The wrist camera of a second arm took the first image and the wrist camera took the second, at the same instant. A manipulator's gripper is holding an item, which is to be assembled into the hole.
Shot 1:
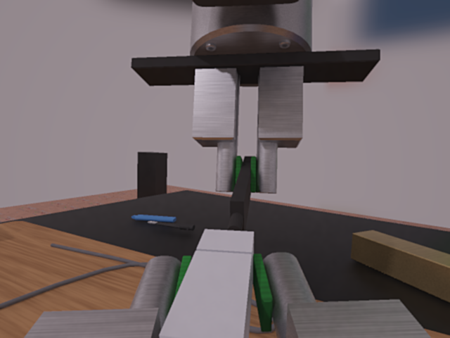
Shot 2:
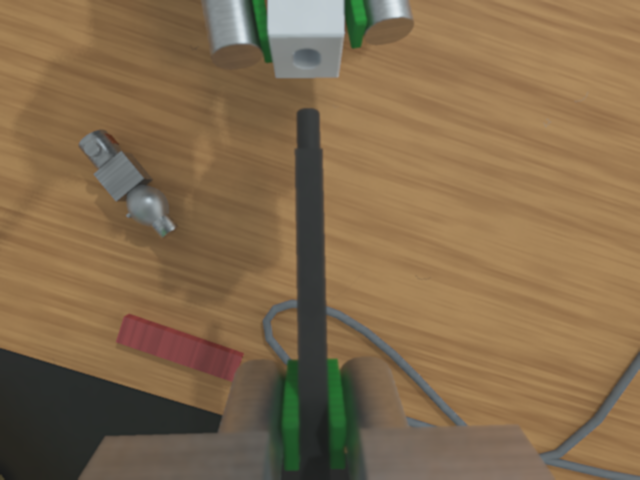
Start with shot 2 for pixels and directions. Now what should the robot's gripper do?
It's lined up and straight, so slide it straight in.
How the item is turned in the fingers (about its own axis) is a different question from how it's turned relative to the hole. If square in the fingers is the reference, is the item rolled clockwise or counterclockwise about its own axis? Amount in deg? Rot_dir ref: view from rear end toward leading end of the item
0°
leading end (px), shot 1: (234, 233)
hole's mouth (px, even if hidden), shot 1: (229, 253)
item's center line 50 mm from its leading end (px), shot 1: (245, 183)
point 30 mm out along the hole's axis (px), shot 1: (239, 210)
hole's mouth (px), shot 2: (306, 59)
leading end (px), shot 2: (308, 114)
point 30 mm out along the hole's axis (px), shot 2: (309, 207)
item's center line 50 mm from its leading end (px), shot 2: (313, 376)
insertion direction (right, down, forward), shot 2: [-0.02, -0.99, 0.11]
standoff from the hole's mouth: 11.5 mm
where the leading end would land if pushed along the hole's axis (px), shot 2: (307, 59)
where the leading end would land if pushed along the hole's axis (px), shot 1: (229, 253)
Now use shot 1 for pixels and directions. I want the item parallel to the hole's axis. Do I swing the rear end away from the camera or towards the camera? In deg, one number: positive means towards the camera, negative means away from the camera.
0
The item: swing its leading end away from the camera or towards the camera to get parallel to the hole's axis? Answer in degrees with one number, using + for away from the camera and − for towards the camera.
0
